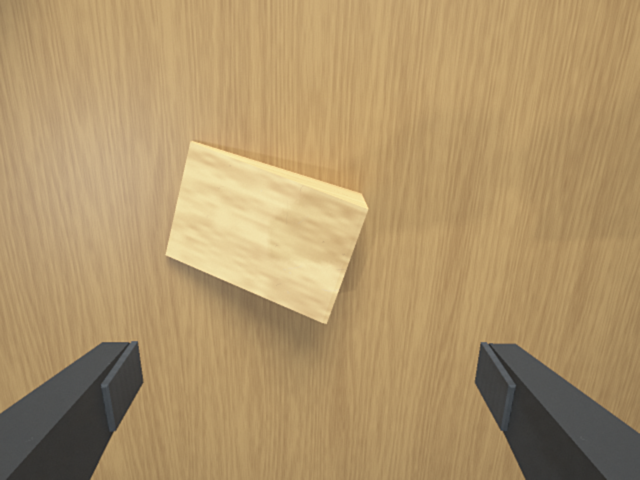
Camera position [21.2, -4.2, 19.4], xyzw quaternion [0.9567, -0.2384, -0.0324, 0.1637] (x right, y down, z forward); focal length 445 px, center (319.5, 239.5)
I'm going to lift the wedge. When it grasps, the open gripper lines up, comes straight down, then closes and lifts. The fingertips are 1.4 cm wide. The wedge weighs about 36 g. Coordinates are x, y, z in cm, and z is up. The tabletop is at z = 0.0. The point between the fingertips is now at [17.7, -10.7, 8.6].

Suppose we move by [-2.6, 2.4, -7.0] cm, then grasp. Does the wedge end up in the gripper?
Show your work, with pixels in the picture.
Open fingertips: [117, 247] and [341, 249]
Their height above the table: 1.6 cm
Way in: a finger hits the wedge at [346, 268].
Answer: No.

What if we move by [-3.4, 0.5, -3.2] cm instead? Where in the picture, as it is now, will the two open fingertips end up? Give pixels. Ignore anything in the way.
[86, 336] and [353, 337]

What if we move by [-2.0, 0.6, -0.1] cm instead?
[72, 372] and [404, 372]
